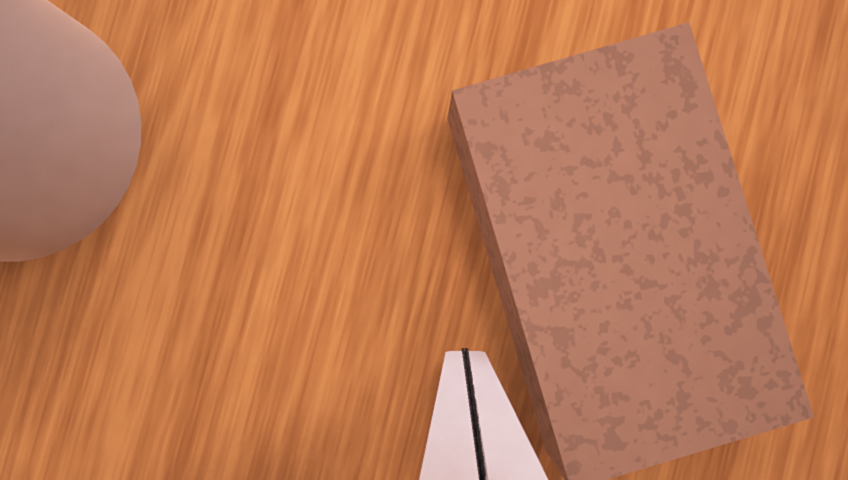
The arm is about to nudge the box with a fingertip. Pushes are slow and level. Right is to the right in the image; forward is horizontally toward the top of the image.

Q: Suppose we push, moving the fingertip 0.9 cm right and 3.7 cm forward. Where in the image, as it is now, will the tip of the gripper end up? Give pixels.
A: (503, 208)

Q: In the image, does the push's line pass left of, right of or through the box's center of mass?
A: Left of it

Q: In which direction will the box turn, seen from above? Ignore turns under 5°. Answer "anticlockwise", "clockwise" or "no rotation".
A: clockwise
